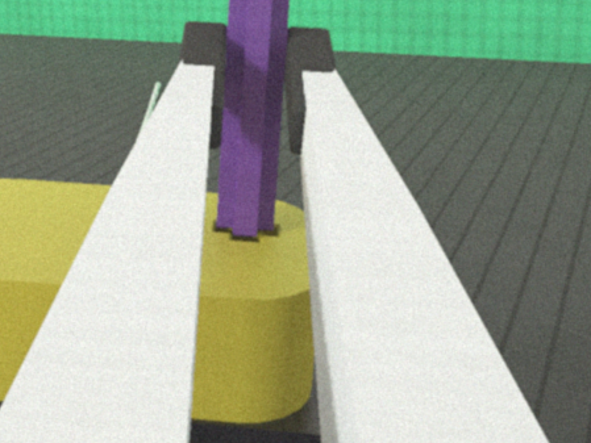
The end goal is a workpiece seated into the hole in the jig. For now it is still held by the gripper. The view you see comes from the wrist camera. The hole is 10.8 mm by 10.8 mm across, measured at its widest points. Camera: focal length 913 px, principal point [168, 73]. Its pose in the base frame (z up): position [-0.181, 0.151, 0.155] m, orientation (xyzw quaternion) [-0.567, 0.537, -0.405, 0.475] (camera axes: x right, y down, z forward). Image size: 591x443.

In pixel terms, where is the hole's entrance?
[246, 228]
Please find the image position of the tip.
[244, 225]
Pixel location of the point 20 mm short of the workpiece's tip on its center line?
[251, 114]
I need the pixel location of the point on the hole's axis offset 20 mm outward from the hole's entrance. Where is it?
[253, 116]
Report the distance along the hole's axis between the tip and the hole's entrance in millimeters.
0.2 mm
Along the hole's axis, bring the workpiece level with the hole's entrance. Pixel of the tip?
[244, 226]
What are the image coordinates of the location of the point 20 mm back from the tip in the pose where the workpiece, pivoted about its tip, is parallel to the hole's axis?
[251, 114]
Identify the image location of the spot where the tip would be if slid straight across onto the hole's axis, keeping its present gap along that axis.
[246, 227]
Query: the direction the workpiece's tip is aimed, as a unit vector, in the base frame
[0.00, 0.09, -1.00]
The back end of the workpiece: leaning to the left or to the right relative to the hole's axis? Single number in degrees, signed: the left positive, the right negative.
0
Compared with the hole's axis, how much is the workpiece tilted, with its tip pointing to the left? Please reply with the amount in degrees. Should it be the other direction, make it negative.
0
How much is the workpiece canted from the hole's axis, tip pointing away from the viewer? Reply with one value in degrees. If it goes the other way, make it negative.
0
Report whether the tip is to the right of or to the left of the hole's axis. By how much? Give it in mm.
0.4 mm left
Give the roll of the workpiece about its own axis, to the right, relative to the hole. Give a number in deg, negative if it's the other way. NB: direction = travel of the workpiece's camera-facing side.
2
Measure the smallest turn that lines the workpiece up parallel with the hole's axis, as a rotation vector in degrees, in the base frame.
[0, 0, 0]
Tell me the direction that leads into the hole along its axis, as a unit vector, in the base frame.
[0.00, 0.09, -1.00]
